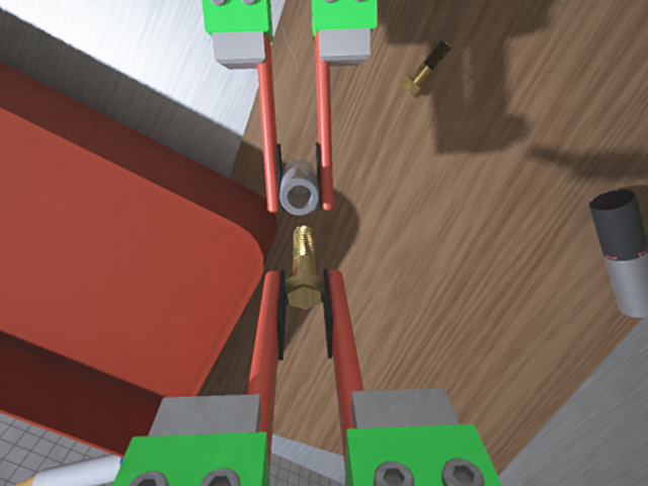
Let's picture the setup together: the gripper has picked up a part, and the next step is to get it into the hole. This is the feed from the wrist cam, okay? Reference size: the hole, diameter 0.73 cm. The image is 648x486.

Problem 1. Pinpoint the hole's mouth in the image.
[299, 197]
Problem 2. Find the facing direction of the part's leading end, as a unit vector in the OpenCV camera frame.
[-0.04, -0.72, 0.69]
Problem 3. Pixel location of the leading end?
[303, 232]
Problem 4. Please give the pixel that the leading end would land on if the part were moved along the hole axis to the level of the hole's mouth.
[303, 225]
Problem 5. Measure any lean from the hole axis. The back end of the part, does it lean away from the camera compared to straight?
Yes
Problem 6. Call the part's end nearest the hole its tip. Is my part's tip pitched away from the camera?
No.
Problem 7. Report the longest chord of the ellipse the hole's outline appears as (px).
25
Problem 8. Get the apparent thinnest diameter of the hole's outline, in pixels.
24
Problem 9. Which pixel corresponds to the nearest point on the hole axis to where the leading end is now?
[299, 203]
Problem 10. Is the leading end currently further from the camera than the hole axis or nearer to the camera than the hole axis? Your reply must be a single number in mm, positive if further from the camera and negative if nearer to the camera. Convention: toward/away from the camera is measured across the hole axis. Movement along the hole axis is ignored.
8.8
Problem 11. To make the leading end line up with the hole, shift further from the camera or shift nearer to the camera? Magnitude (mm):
8.8 mm nearer
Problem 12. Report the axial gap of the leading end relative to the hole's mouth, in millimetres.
5.7
